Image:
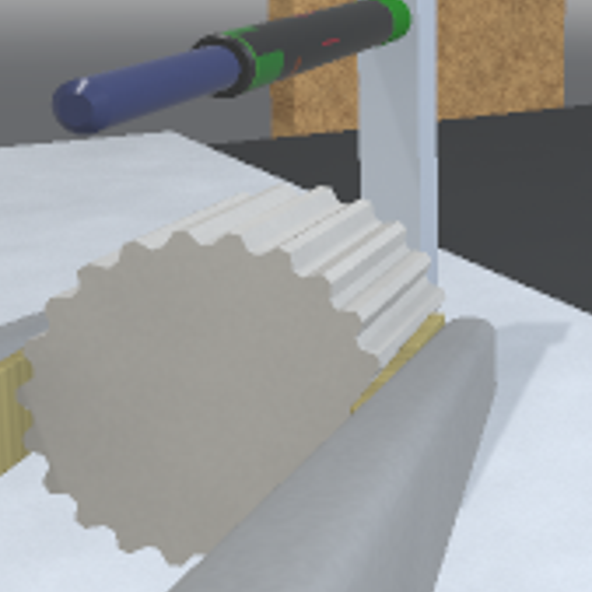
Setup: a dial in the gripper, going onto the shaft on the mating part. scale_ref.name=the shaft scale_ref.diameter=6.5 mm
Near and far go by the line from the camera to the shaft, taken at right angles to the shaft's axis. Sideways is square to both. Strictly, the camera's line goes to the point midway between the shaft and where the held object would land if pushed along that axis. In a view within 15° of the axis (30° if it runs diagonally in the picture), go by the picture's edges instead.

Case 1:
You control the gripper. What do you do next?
Tilt the dial's back end 2 deg toward the bottom of the picture, pivoting on its leading end. Move the dial 33.7 mm toward the top of the picture and 7.8 mm further from the camera. Then guide it straight on.
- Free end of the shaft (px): (75, 109)
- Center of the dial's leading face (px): (299, 326)
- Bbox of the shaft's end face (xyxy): [57, 92, 92, 125]
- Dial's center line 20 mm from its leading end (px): (222, 387)
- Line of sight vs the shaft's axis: 30 deg
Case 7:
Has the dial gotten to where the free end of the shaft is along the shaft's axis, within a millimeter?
Yes
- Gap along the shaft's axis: 0.9 mm
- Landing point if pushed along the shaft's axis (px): (302, 324)
